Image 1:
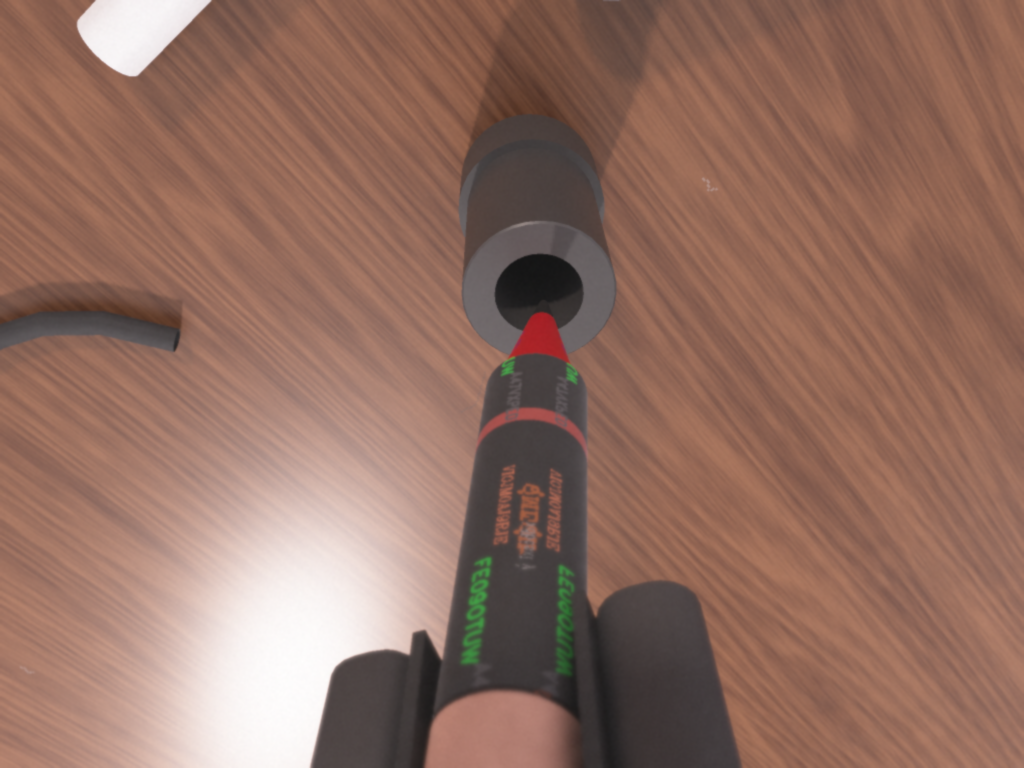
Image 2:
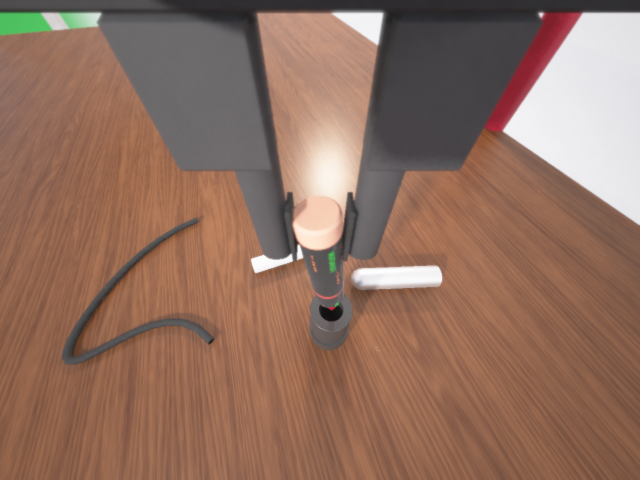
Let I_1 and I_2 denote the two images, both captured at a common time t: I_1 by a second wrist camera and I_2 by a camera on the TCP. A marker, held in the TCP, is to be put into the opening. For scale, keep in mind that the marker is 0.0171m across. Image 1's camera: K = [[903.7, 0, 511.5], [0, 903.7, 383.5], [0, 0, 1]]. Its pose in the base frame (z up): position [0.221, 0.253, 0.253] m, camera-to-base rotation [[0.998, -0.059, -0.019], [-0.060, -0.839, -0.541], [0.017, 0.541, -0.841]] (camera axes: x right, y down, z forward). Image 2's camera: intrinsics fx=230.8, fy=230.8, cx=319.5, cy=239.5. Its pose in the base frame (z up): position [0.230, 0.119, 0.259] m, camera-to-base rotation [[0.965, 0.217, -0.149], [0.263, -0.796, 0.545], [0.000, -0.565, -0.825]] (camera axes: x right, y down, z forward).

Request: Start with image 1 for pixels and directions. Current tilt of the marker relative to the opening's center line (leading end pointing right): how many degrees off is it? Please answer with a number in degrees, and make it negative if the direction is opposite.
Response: +5.1
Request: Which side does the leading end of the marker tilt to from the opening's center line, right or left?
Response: right
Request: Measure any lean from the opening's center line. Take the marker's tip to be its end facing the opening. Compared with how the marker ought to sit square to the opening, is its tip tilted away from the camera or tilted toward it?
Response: Toward it
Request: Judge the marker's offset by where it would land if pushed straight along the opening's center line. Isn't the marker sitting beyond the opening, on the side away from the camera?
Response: Yes
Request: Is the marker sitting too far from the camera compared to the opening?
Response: Yes
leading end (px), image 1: (543, 303)
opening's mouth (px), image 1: (539, 294)
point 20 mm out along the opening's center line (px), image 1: (543, 346)
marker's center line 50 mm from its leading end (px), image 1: (530, 471)
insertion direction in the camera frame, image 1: [-0.02, -0.54, 0.84]
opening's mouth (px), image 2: (331, 309)
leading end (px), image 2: (332, 309)
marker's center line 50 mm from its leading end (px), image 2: (327, 280)
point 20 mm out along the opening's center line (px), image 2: (332, 299)
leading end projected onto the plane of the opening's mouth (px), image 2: (331, 310)
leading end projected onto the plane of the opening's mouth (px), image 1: (543, 297)
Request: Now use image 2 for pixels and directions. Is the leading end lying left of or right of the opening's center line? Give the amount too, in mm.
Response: right, 0.6 mm
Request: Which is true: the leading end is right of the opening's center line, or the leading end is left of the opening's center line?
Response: right
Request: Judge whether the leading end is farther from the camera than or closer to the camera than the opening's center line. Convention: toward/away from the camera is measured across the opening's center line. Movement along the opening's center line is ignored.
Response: closer
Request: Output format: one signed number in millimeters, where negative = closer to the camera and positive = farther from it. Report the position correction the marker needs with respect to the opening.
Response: 0.8
